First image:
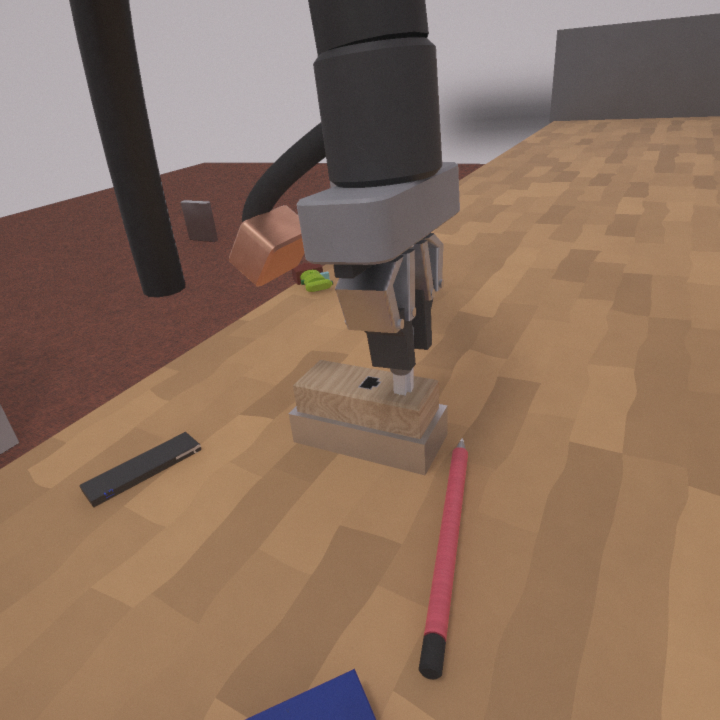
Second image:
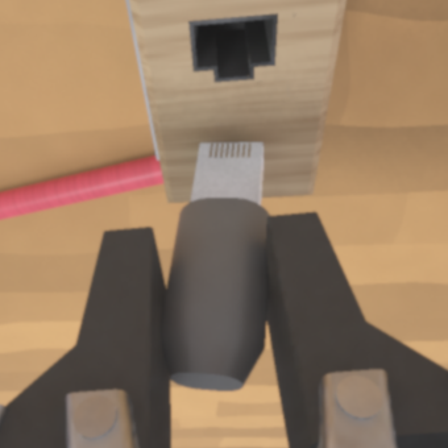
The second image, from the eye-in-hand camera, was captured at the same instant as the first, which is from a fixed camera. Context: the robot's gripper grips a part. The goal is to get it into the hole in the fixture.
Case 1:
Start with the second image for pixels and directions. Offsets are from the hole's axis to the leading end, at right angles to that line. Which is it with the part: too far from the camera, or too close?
Too far from the camera, 21 mm.
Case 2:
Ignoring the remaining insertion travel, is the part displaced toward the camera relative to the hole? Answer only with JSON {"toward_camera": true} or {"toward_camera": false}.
{"toward_camera": false}
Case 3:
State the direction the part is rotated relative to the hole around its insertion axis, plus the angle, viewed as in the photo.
counterclockwise, 3°
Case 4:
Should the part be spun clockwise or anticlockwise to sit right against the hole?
clockwise
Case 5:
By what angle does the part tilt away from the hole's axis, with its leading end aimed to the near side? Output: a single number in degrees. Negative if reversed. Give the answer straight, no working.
4
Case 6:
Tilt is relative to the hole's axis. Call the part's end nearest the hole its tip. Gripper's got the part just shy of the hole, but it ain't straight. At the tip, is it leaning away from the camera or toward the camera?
Toward
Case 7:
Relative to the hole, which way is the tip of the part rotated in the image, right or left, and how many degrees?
Right, 8 degrees
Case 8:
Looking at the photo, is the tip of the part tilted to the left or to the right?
To the right.
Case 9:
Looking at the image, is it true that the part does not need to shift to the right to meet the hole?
No
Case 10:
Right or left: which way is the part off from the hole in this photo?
It's off to the left.
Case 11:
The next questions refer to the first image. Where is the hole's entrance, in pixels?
[369, 382]
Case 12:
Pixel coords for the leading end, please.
[402, 388]
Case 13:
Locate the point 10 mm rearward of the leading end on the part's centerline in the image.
[402, 374]
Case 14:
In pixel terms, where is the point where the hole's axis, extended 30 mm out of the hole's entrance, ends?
[365, 336]
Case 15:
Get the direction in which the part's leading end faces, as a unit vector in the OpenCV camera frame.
[0.07, 0.79, 0.61]
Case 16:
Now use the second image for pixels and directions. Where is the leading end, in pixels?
[232, 154]
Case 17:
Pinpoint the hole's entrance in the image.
[233, 44]
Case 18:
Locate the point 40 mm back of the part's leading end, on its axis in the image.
[209, 353]
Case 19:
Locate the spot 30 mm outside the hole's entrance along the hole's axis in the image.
[246, 181]
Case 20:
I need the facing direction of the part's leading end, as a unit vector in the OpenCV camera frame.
[0.12, -0.85, 0.51]
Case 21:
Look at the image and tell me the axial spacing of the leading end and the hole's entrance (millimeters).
1 mm
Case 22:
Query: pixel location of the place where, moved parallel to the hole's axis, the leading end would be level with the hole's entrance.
[232, 150]
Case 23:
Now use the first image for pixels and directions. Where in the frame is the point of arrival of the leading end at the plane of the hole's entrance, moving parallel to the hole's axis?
[403, 389]
